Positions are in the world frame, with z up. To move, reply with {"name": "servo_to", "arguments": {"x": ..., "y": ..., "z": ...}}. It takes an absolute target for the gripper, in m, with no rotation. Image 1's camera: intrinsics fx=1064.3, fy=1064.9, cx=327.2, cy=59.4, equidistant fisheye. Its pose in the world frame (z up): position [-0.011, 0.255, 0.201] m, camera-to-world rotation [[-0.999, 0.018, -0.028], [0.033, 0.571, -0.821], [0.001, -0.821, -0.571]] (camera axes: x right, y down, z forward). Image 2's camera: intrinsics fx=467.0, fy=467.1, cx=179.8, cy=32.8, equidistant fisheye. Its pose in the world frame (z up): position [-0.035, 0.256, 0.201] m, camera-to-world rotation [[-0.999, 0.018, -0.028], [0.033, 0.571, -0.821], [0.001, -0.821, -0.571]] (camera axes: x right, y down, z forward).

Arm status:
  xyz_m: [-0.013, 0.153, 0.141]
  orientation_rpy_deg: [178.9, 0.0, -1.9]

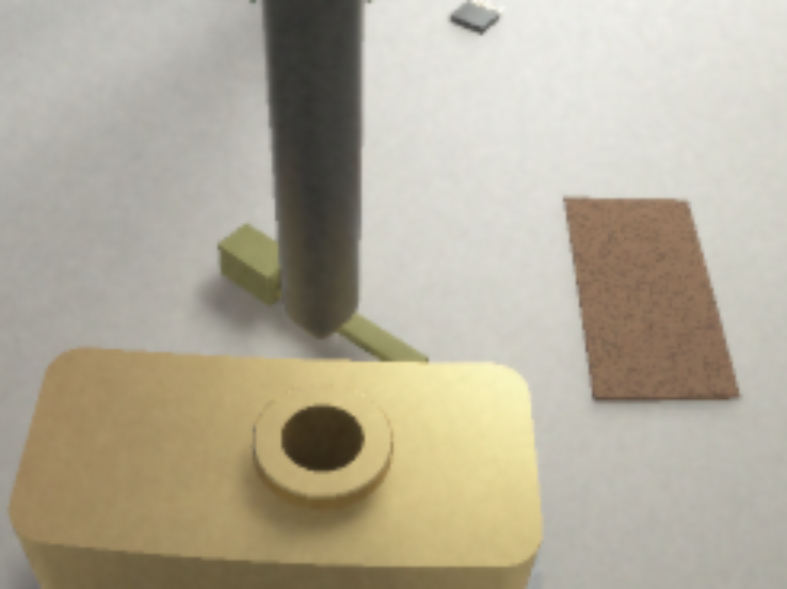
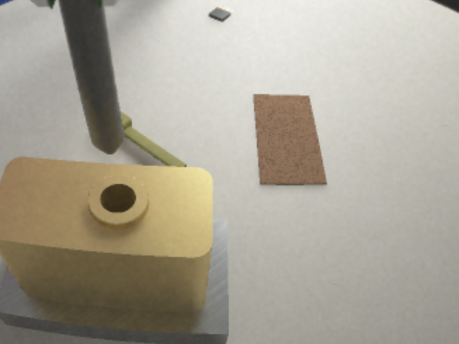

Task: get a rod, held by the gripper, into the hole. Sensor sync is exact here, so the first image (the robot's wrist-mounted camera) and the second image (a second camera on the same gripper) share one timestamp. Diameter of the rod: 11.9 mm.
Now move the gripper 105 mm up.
{"name": "servo_to", "arguments": {"x": -0.013, "y": 0.153, "z": 0.246}}
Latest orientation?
[178.9, 0.0, -1.9]
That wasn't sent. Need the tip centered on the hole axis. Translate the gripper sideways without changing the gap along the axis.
{"name": "servo_to", "arguments": {"x": -0.013, "y": 0.154, "z": 0.141}}
